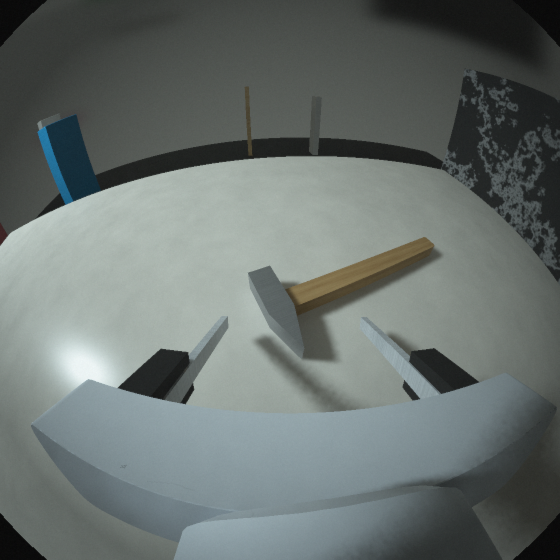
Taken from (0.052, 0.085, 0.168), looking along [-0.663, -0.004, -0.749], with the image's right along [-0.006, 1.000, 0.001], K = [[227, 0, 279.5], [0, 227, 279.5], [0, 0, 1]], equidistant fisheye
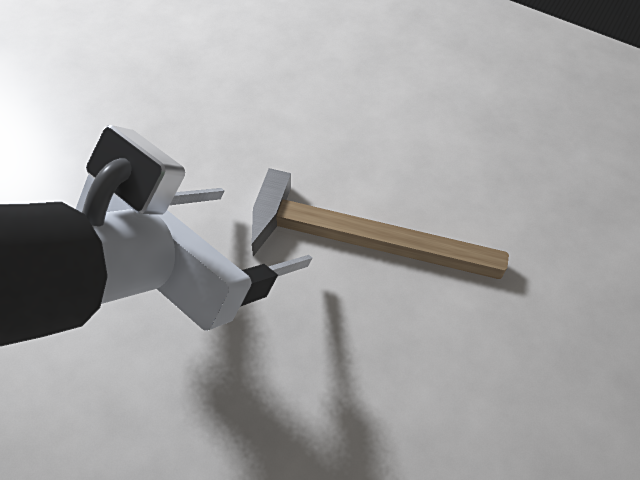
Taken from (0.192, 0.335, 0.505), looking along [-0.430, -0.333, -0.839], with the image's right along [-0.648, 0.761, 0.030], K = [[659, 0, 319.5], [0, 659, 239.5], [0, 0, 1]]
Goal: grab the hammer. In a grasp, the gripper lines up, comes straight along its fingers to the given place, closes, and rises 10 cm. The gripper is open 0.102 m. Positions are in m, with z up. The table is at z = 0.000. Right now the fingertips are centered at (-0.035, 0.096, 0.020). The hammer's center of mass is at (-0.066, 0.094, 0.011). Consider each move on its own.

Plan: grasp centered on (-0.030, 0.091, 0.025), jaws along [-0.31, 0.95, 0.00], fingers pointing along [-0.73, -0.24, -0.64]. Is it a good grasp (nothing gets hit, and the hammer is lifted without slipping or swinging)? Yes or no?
No

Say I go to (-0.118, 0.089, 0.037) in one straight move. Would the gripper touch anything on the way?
No

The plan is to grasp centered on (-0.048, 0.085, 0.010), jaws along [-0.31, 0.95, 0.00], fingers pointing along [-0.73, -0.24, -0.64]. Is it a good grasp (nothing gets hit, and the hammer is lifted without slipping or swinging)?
Yes

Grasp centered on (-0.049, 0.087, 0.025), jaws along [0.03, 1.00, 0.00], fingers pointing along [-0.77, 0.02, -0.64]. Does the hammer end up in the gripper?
No

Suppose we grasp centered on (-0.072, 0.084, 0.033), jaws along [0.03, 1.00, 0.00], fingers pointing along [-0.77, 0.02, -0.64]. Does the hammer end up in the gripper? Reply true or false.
false

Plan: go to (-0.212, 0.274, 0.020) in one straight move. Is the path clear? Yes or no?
No

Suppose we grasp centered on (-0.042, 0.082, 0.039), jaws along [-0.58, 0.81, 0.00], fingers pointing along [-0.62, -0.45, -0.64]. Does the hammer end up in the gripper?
No.

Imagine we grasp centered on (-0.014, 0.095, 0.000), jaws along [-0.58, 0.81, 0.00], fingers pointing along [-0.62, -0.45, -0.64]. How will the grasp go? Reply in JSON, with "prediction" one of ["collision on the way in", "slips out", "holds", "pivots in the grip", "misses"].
{"prediction": "collision on the way in"}

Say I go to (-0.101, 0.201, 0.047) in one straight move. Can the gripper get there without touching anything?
Yes.
